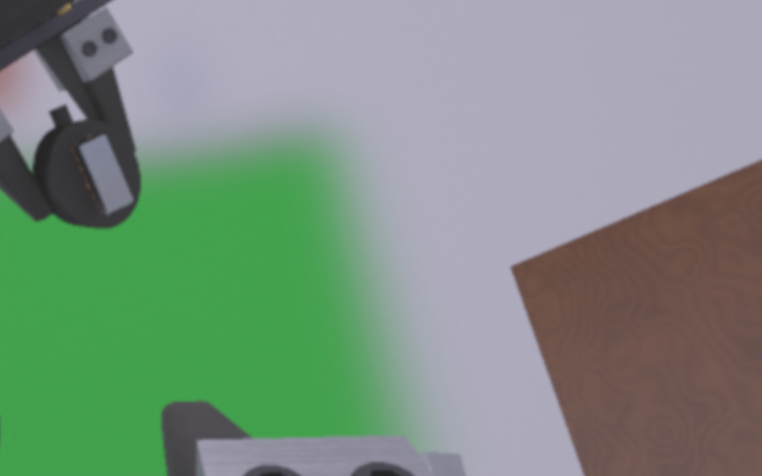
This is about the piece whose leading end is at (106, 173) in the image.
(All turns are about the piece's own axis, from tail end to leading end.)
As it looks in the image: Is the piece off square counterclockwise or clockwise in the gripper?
Clockwise

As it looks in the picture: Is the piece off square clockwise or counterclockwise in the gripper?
Clockwise

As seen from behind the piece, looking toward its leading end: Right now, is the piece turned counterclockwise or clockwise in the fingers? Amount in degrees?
Counterclockwise, 9°

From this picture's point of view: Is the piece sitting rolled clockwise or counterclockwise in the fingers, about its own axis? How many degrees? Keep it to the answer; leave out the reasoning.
Clockwise, 9°
